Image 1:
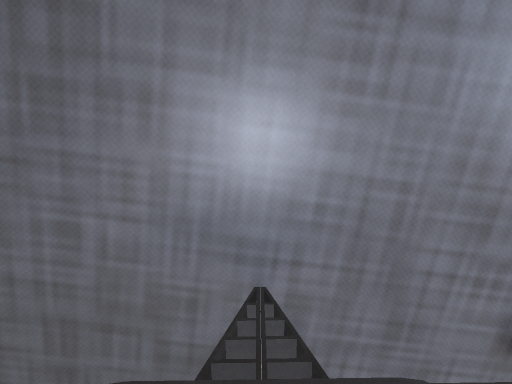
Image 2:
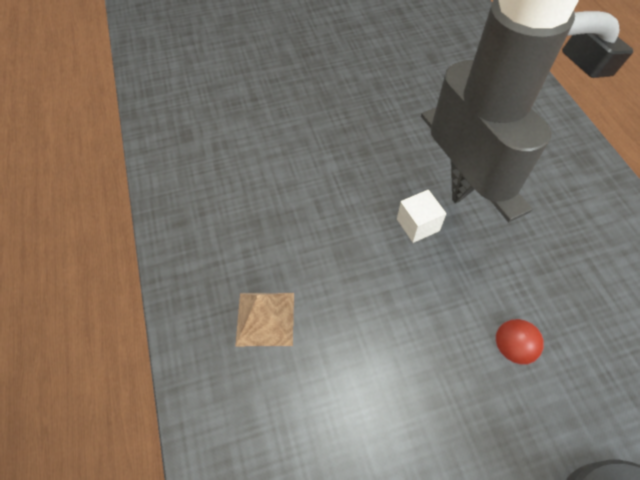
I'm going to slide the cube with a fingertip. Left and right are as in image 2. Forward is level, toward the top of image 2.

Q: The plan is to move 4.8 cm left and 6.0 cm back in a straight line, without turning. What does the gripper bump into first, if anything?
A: The cube
